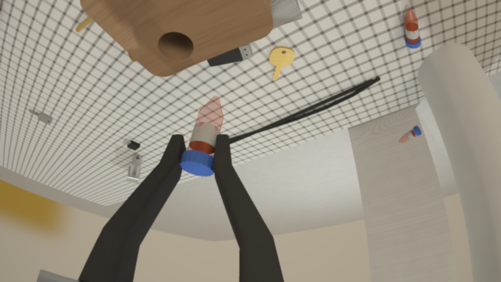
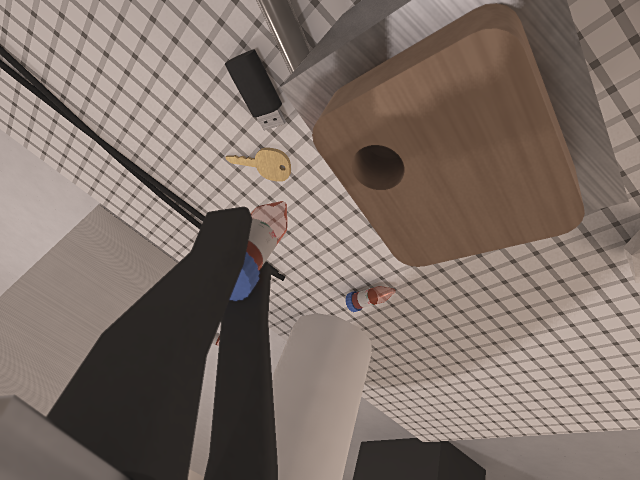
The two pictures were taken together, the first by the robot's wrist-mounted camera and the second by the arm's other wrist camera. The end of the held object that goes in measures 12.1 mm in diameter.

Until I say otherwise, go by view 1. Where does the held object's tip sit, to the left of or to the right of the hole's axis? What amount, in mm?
Right, 22.1 mm

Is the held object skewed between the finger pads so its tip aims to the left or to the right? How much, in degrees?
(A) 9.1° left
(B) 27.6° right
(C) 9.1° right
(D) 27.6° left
C

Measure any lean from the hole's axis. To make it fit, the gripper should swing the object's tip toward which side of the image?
Left

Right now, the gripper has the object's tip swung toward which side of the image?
Right

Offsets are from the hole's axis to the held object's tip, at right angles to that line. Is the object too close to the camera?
No.
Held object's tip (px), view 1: (216, 97)
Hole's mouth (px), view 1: (175, 46)
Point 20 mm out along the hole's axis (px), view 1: (165, 81)
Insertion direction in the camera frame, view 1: [-0.01, -0.87, 0.49]
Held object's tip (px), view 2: (282, 204)
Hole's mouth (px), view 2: (377, 168)
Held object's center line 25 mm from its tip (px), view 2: (248, 247)
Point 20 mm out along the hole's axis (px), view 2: (361, 213)
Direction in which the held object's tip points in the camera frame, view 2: [0.32, -0.56, 0.77]
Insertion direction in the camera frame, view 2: [0.30, -0.68, 0.67]
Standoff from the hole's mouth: 1.4 mm
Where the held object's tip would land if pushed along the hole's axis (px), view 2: (284, 202)
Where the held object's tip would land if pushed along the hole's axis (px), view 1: (216, 95)

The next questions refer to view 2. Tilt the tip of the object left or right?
Left

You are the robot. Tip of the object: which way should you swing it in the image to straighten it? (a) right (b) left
b
